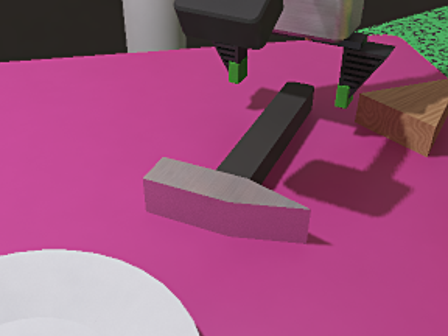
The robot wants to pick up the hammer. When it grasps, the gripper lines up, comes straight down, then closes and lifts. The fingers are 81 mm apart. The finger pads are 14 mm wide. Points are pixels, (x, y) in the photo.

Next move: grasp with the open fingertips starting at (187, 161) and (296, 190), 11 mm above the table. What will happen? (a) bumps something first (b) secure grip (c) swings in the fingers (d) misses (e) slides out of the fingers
b
